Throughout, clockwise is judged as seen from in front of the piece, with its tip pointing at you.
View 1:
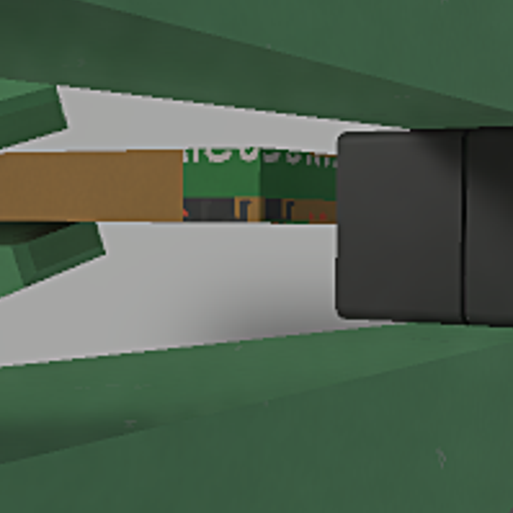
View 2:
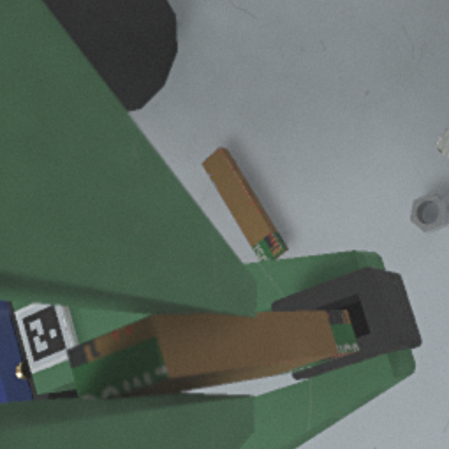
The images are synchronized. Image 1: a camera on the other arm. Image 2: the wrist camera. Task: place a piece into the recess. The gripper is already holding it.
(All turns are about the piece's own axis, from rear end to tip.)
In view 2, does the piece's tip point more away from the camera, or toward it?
Away
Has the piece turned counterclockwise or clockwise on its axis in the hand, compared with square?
Clockwise
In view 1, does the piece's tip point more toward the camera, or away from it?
Toward
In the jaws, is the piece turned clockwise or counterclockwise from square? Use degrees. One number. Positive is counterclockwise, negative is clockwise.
-19
